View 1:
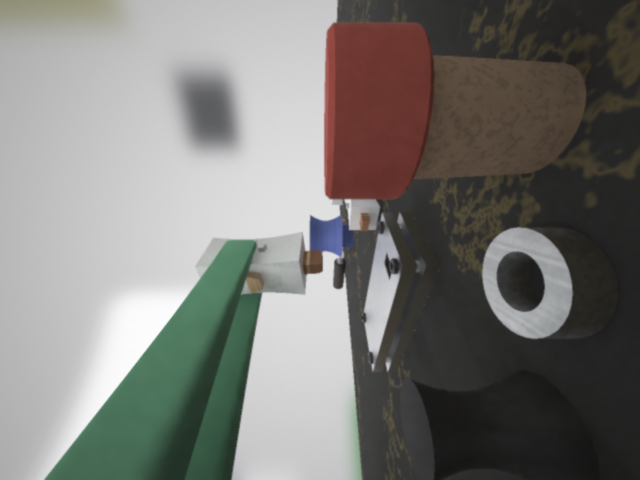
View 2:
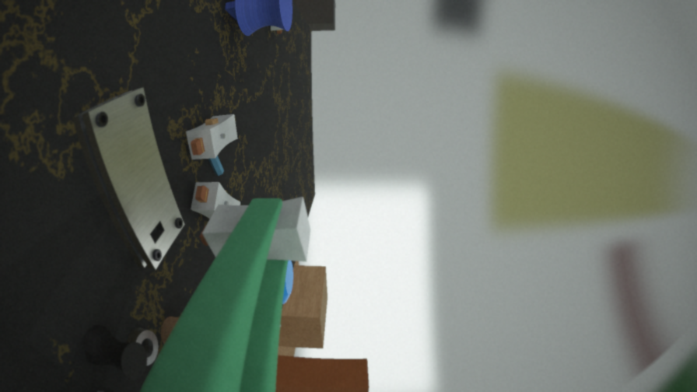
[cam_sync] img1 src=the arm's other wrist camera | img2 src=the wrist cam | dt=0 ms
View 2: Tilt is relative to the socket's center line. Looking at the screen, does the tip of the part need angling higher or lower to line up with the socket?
Higher

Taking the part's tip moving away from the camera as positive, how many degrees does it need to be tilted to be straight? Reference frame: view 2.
-3°

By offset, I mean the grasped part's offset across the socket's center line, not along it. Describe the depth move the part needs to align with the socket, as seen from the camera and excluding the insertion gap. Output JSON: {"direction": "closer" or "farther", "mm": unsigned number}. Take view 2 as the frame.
{"direction": "closer", "mm": 2}
